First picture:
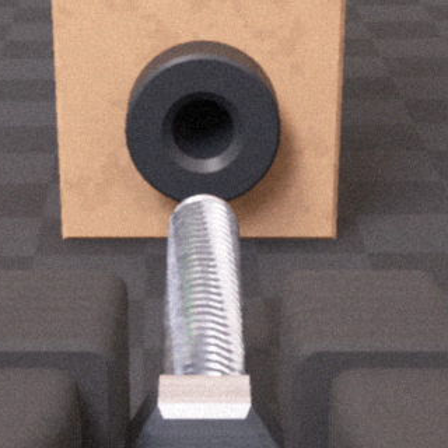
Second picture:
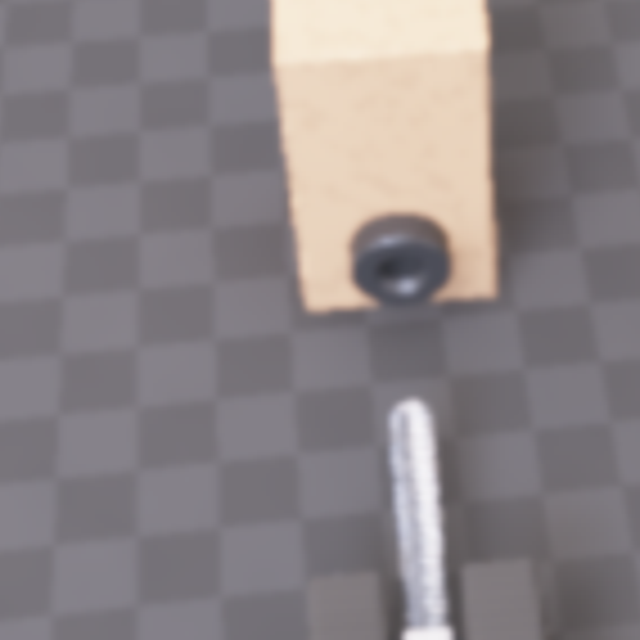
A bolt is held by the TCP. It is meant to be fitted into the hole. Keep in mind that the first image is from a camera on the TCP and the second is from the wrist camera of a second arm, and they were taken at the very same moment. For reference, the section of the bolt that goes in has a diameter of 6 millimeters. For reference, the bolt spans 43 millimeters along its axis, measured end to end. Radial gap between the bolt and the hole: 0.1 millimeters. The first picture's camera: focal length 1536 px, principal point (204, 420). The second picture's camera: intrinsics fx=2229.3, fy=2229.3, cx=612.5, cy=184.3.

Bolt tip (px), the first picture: (203, 226)
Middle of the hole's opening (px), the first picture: (202, 132)
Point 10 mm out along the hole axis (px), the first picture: (202, 164)
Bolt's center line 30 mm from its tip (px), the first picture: (204, 384)
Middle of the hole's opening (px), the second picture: (401, 273)
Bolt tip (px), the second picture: (412, 415)
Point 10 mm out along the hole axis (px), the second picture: (405, 325)
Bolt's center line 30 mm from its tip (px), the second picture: (424, 596)
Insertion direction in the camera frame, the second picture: [-0.12, -0.73, 0.68]
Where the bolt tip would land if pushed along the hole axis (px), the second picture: (402, 274)
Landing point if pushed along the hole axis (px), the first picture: (203, 133)
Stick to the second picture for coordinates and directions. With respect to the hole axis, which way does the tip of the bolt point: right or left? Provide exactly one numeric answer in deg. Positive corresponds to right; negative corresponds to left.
0
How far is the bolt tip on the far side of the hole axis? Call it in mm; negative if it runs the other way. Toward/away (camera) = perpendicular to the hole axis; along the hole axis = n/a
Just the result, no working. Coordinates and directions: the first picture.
0
